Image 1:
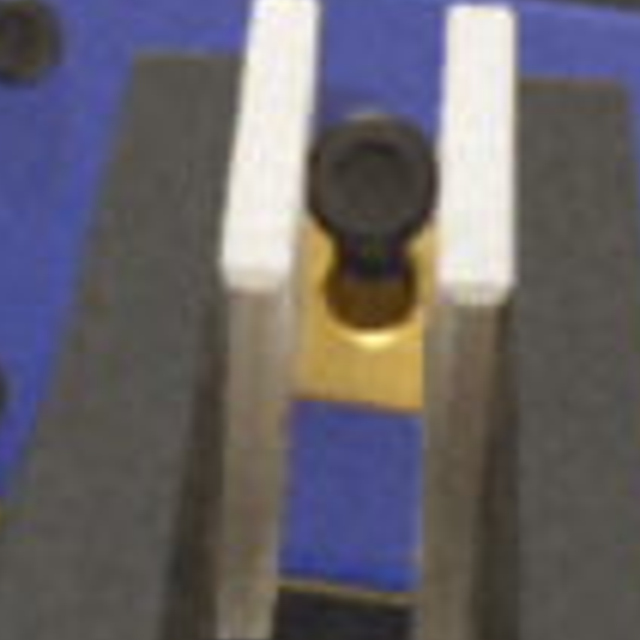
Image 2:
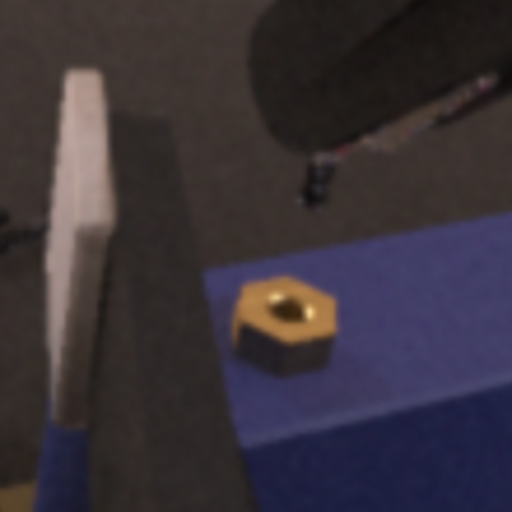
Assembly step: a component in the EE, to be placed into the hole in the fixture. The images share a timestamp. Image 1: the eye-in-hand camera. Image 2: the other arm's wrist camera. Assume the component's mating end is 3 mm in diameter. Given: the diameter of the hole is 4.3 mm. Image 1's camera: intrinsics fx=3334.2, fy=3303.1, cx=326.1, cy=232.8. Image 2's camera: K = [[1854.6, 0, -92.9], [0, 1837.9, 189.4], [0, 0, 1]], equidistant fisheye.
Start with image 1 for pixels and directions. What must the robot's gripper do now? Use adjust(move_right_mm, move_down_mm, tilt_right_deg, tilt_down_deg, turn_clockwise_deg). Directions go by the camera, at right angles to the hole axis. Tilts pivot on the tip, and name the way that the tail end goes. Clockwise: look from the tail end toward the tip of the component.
adjust(0.2, 0.0, 0, 0, 0)
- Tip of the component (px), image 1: [370, 249]
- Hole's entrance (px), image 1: [371, 286]
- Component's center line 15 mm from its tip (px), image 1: [371, 197]
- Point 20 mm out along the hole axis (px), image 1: [376, 228]
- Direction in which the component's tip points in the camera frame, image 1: [0.01, 0.13, 0.99]
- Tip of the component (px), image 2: [312, 202]
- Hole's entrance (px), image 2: [288, 309]
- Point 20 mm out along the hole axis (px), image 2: [326, 146]
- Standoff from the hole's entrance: 13.5 mm
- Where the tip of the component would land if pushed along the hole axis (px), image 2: [287, 309]
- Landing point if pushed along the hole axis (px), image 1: [367, 286]
